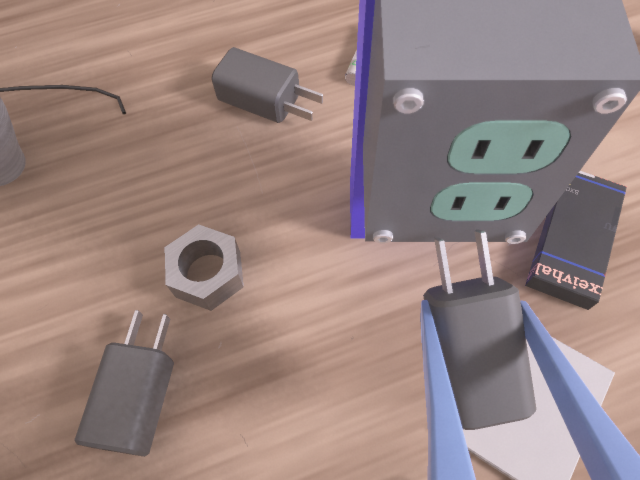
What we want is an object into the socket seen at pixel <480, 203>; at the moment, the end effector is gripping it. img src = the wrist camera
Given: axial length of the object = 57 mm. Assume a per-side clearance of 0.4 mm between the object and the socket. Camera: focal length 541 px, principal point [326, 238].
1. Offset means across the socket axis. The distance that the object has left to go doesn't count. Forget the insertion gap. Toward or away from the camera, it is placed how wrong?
Too far away from the camera
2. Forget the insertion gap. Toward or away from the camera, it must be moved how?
Toward the camera
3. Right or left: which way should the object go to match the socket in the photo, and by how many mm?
Right, 7 mm
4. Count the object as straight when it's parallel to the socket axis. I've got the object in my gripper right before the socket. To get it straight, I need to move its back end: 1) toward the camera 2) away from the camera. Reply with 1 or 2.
1
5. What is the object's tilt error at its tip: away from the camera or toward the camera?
The tip is off by 35° toward the camera.
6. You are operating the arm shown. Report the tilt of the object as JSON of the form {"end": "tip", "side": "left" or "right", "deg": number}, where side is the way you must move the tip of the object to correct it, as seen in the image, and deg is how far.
{"end": "tip", "side": "right", "deg": 2}
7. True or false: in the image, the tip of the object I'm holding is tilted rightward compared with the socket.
False
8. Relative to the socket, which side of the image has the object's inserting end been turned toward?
Left
